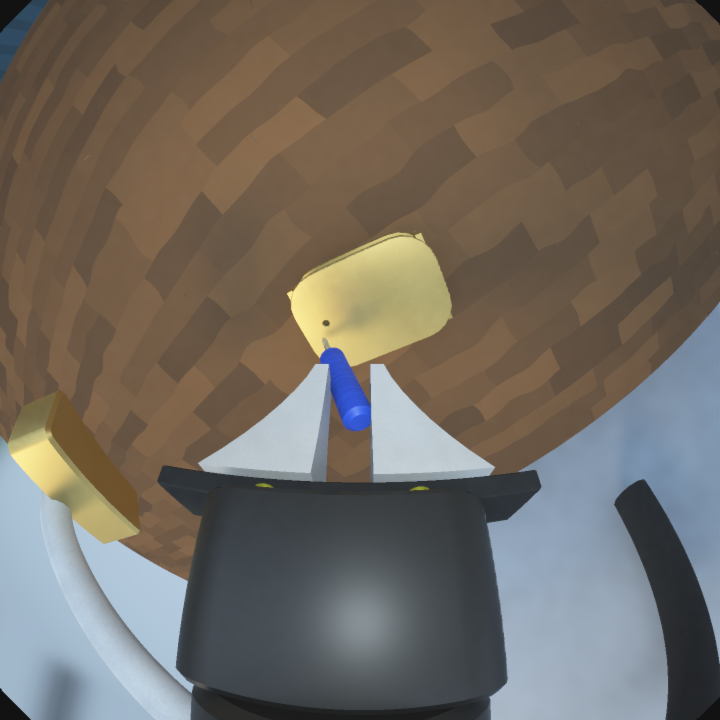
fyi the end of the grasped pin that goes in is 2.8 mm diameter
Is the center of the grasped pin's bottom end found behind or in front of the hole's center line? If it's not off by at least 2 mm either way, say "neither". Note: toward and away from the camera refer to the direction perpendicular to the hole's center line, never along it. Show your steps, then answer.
Tip at (323, 337), hole at (326, 323)
Gap along the axis ≈ 1.1 mm
Pushed straight in, it lands at (323, 336)
Its miss has a component of 13.2 px away from the viewer
Scale that way ≈ 1.85 px/mm
Offset = 13.2 / 1.85 = 7.1 mm
=> Behind

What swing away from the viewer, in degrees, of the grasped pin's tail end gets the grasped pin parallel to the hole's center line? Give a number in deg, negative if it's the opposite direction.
5

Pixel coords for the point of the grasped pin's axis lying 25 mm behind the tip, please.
(333, 362)

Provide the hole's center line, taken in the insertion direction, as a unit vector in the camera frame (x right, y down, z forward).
[0.00, -0.50, 0.86]

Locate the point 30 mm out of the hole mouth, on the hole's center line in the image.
(317, 353)

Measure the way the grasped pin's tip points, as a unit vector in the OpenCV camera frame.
[-0.29, -0.48, 0.83]

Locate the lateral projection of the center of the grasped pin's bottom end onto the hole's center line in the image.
(325, 324)
